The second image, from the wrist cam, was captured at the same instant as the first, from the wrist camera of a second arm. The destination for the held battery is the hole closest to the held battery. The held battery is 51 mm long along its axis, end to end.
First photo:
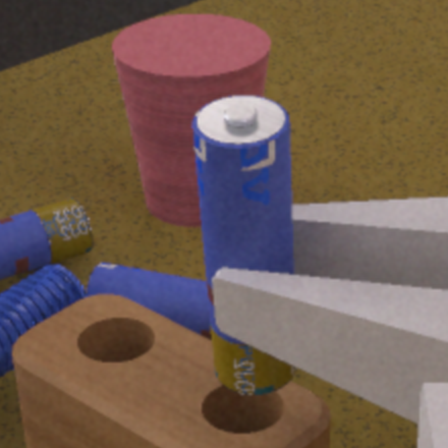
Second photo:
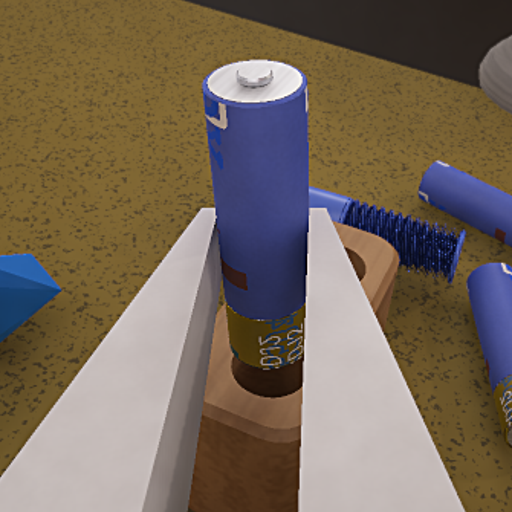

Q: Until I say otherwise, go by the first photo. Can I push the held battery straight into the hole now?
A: Not yet. Tilt the held battery's rear end 6° away from the viewer, pivoting on its bottom. Move the held battery 2.4 mm to the left and 1.5 mm away from the viewer. Then slide it straight in.
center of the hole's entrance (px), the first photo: x=242, y=407
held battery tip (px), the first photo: x=255, y=368
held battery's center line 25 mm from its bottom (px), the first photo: x=248, y=253
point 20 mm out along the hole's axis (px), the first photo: x=240, y=315
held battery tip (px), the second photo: x=270, y=339
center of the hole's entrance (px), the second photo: x=271, y=365
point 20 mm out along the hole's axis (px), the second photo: x=279, y=285
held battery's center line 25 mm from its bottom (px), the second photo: x=263, y=226
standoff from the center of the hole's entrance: 9.8 mm
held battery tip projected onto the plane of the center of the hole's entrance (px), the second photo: x=266, y=376
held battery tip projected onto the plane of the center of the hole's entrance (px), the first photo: x=256, y=412
